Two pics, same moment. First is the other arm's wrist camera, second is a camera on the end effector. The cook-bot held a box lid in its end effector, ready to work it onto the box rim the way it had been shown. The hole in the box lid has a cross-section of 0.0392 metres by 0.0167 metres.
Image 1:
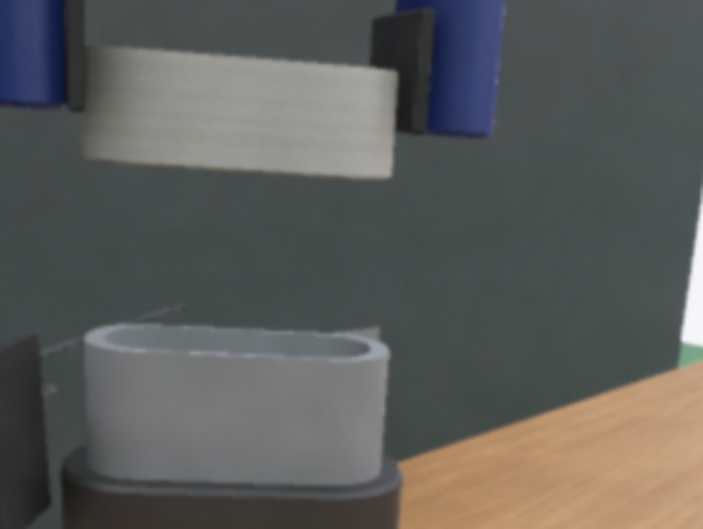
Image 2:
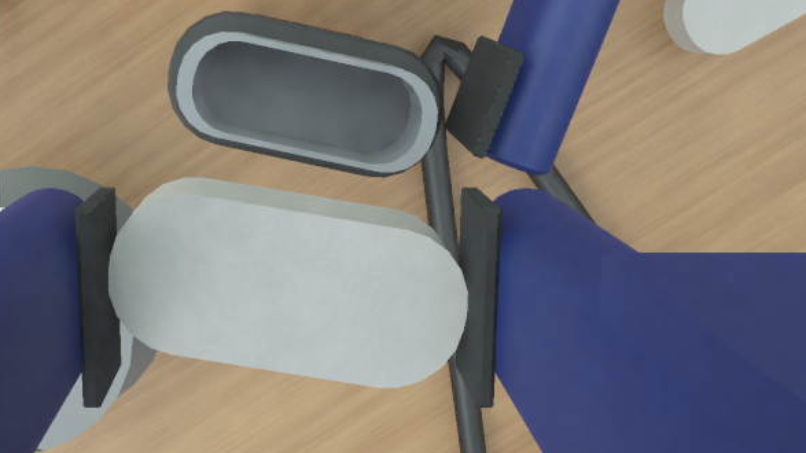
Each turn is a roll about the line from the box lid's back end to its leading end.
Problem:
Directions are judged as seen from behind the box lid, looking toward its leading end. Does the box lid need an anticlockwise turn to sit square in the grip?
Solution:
yes
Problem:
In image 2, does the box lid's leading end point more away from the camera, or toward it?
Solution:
away
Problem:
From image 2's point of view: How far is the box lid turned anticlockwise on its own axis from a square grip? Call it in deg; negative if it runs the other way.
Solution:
-10
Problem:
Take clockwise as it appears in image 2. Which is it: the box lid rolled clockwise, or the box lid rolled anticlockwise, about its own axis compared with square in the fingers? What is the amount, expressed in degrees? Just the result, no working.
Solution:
10° clockwise
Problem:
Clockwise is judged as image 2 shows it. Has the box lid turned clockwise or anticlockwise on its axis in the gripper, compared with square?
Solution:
clockwise
